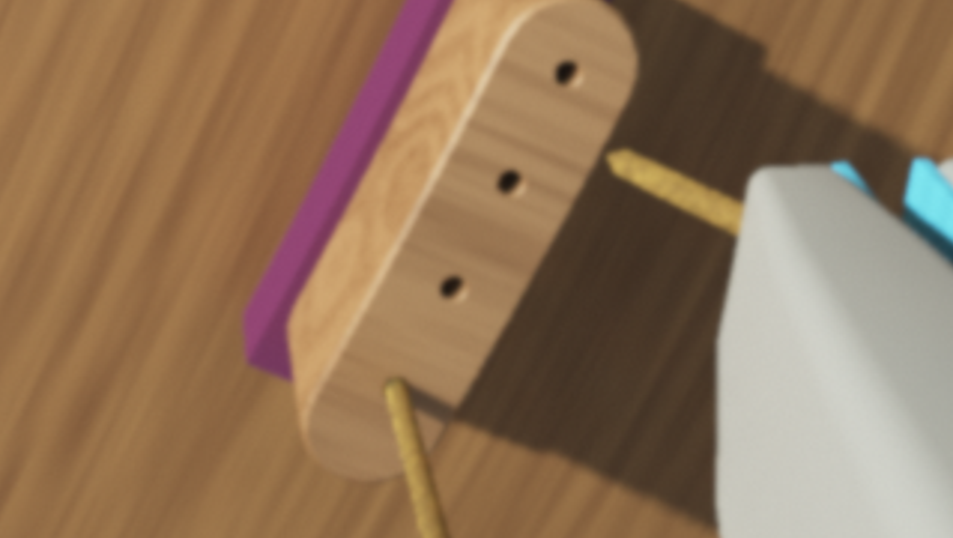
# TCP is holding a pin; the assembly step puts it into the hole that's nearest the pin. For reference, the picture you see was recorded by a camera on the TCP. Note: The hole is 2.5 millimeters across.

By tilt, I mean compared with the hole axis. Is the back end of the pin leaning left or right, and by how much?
Right, 9°
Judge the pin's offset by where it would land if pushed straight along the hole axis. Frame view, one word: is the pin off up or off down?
down
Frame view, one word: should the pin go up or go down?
up
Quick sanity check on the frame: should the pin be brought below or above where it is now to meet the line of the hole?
Above
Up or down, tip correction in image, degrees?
Up 5°
